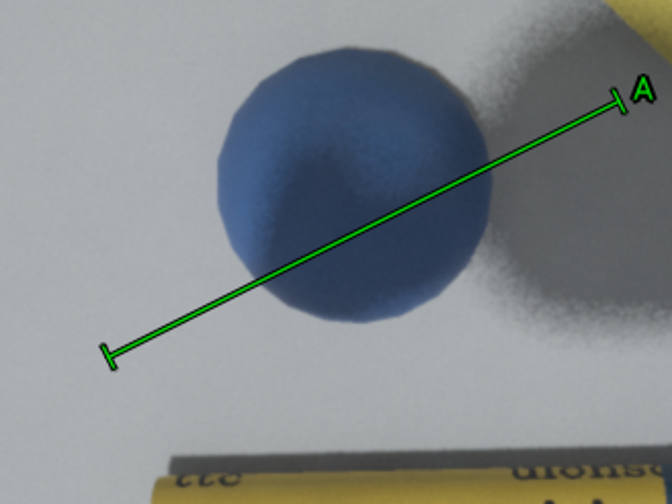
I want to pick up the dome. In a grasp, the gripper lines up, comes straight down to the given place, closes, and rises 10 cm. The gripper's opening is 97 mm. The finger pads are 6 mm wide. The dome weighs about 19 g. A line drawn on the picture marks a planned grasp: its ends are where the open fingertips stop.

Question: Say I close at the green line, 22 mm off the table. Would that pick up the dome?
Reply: No
